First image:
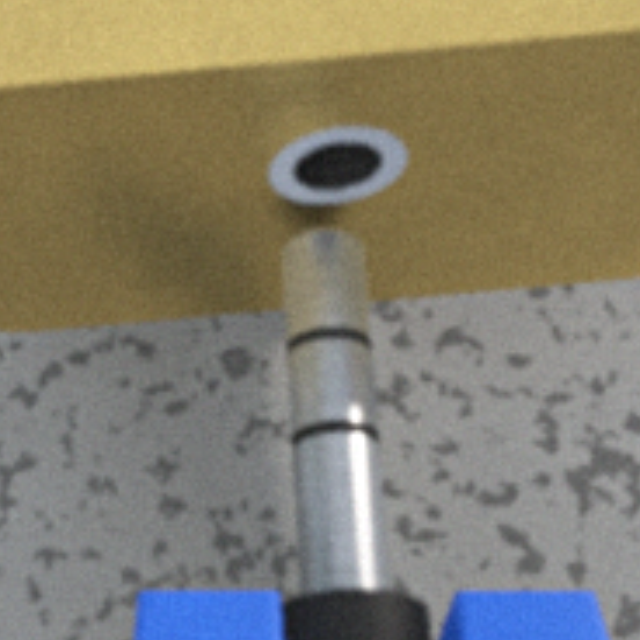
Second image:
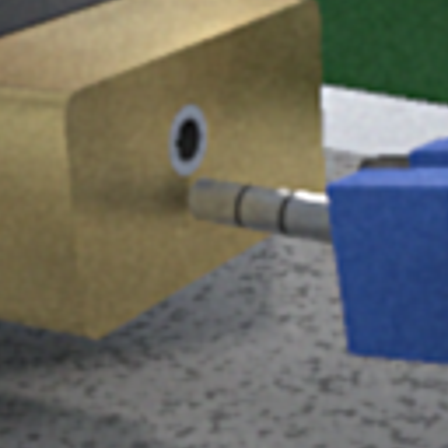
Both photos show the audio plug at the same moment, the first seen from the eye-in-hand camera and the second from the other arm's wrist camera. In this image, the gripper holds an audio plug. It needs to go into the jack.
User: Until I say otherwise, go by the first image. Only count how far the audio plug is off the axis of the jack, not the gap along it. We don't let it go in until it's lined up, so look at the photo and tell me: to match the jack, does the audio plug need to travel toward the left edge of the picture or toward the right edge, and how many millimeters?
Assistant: Toward the right edge, 2.1 mm
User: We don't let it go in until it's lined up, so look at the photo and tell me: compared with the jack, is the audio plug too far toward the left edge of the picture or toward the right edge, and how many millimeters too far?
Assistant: Toward the left edge, 2.1 mm
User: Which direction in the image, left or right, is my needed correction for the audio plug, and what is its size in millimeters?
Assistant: Right, 2.1 mm
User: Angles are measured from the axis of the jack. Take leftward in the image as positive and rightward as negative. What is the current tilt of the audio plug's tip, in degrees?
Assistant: -4°
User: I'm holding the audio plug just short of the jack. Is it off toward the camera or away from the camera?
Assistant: It's off away from the camera.
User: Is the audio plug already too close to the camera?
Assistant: No
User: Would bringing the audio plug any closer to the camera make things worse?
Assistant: No
